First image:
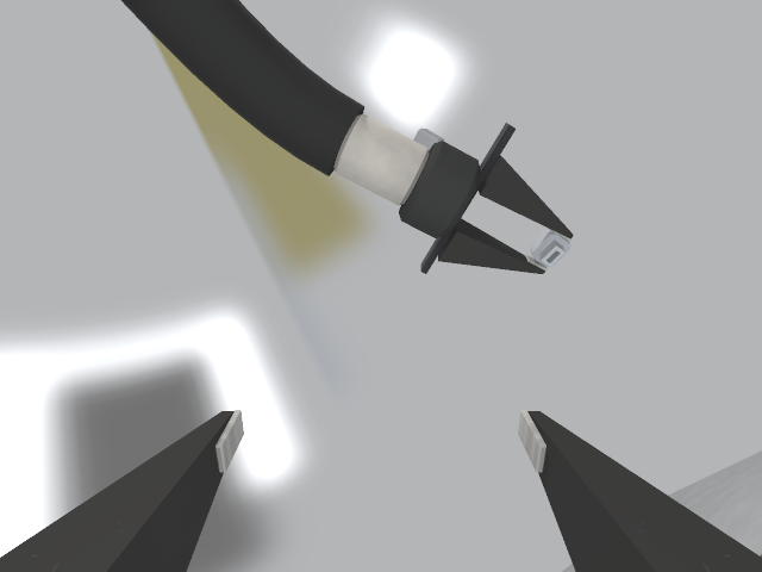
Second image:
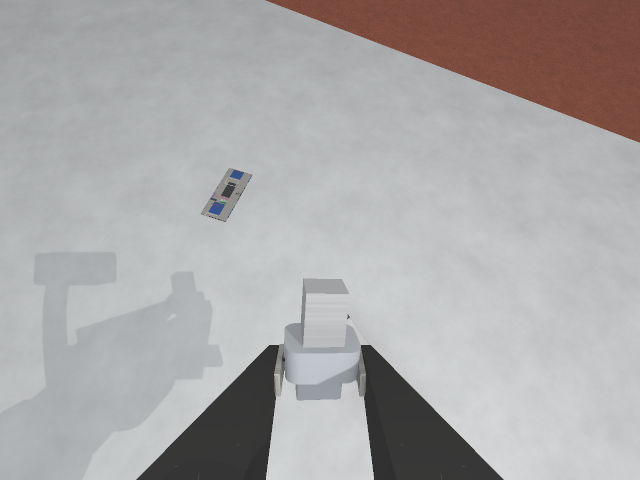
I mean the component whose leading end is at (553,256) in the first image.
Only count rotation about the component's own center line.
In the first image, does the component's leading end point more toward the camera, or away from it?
Toward

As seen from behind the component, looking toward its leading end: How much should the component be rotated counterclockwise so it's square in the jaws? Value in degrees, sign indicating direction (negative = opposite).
-7

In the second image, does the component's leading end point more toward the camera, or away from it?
Away
